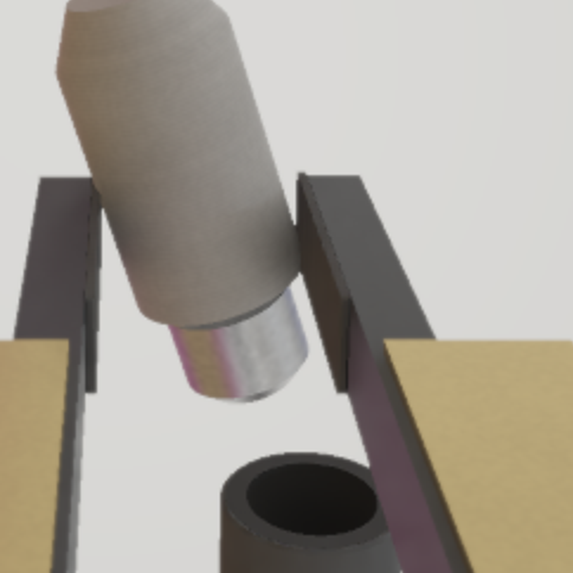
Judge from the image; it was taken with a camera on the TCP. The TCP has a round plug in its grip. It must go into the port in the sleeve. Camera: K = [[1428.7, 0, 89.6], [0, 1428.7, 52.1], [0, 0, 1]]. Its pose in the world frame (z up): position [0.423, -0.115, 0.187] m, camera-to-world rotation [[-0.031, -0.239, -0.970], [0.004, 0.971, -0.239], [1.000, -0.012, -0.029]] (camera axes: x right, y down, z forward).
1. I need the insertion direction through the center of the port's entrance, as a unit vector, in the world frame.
[-0.48, 0.88, -0.01]

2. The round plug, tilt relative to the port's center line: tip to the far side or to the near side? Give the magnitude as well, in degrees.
far side, 4.5°

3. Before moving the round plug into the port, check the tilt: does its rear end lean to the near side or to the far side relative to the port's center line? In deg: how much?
near side, 4.5°

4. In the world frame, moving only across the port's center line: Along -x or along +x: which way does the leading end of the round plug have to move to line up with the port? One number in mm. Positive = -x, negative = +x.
-4

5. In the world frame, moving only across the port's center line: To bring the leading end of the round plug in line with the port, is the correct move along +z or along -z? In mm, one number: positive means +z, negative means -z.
+7

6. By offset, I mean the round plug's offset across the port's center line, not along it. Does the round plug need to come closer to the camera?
Yes.

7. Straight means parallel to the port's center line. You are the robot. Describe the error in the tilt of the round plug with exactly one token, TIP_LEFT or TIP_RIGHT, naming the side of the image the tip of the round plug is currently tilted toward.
TIP_RIGHT

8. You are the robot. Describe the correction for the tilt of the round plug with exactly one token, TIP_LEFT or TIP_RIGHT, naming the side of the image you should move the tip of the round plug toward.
TIP_LEFT

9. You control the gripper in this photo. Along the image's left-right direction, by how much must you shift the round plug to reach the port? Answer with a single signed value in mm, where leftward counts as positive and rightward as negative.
-7 mm

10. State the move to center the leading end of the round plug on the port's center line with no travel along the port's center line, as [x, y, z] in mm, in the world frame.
[4.2, 2.4, 6.9]
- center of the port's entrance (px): (311, 498)
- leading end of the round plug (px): (252, 377)
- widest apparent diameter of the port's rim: 132 px
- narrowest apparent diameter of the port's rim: 72 px
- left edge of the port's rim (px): (246, 493)
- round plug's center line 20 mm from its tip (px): (204, 234)
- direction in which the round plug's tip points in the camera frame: [0.31, 0.91, 0.28]
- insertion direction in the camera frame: [0.01, 0.97, 0.26]
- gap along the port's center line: 14 mm
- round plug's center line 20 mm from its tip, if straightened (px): (255, 224)
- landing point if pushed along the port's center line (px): (250, 476)
